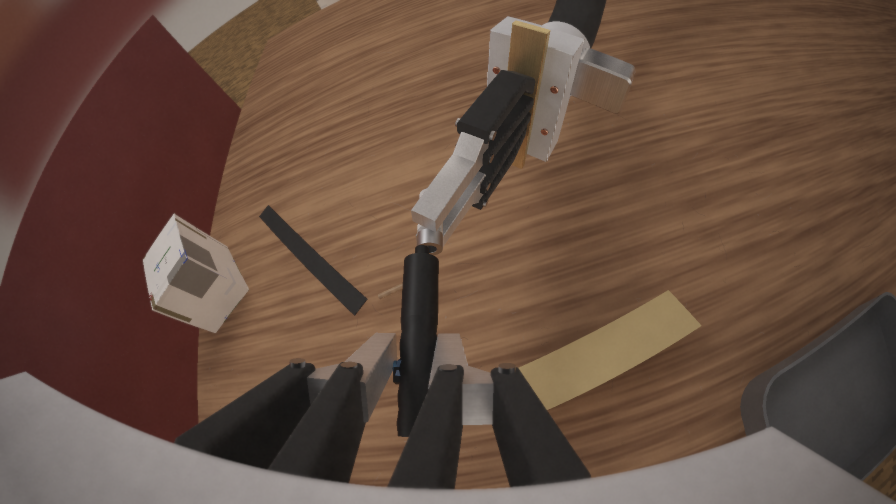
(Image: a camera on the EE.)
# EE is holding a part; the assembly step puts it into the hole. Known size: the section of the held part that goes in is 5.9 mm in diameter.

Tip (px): (422, 248)
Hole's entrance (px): (429, 249)
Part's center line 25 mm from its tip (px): (419, 303)
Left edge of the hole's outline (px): (422, 249)
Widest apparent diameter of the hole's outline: 14 px
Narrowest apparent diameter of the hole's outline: 7 px
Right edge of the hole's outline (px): (436, 249)
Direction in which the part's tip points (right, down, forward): [0.00, -0.87, 0.49]
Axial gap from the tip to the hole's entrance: 2.0 mm
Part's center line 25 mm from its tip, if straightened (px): (419, 303)
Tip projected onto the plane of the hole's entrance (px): (422, 244)

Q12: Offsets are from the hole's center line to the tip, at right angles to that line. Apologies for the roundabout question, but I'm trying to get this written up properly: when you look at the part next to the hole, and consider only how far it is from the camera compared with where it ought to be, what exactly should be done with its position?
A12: Move it farther from the camera
